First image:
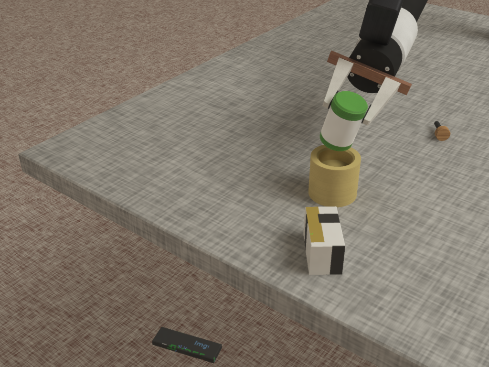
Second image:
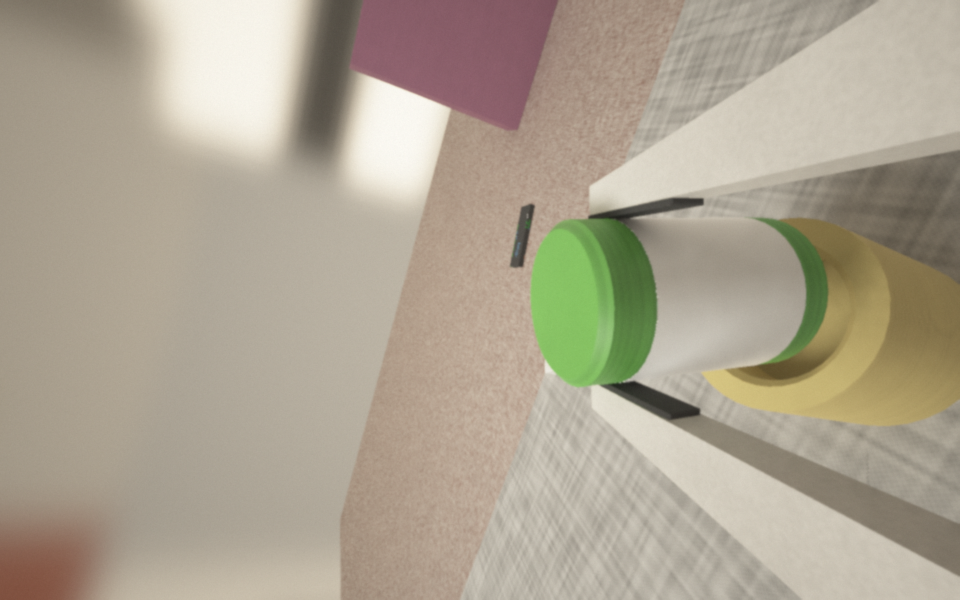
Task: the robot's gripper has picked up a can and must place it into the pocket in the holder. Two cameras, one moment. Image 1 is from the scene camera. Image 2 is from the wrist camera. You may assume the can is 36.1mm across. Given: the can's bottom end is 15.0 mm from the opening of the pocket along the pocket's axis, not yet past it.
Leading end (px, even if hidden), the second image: (758, 290)
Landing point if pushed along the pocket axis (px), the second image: (795, 301)
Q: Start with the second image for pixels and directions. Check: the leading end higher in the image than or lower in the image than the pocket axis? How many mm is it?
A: Higher, 4.8 mm
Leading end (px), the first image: (335, 140)
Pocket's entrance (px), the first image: (335, 156)
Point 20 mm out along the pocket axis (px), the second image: (718, 298)
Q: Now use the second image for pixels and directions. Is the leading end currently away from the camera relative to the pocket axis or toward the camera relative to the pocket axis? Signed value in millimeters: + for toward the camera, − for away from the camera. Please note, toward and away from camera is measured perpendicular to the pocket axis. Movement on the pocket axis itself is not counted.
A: 6.0
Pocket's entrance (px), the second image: (767, 312)
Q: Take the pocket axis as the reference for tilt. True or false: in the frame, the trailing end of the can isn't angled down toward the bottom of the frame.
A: False
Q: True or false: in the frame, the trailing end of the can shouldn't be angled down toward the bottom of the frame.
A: True
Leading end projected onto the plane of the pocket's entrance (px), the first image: (334, 152)
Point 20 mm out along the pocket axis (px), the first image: (337, 140)
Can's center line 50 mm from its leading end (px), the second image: (580, 302)
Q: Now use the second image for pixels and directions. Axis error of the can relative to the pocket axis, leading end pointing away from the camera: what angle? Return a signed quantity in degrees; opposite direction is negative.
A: -3
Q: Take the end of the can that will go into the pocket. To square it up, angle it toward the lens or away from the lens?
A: Away from the lens
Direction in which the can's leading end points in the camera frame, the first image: [-0.19, 0.68, 0.71]
